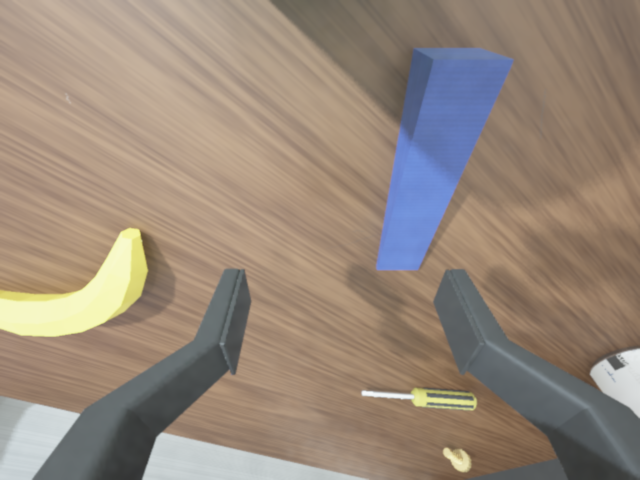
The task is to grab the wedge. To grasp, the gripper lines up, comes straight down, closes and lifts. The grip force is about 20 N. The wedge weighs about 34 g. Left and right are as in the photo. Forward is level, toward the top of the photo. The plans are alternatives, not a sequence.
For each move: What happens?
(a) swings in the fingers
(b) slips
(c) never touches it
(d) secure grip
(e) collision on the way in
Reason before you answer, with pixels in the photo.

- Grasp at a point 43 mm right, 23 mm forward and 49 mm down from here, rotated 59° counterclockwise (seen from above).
Open fingertips: [385, 221] and [502, 94]
Their height above the table: 6 mm
Way in: a finger hits the wedge at [388, 227].
Answer: e

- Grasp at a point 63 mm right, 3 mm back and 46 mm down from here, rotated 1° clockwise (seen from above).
Open fingertips: [394, 216] and [533, 220]
Their height above the table: 9 mm
Way in: a finger hits the wedge at [393, 206].
Answer: e
